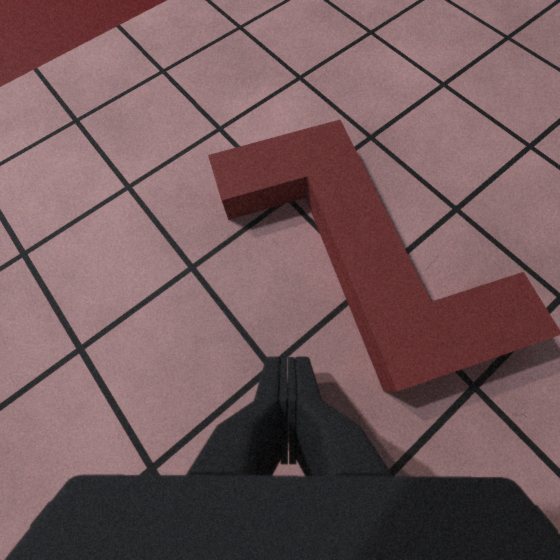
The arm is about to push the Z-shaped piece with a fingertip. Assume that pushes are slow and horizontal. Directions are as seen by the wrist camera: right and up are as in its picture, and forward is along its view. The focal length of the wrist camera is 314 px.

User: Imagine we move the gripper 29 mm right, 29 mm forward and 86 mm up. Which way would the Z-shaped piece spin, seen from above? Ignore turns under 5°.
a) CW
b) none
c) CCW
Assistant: a
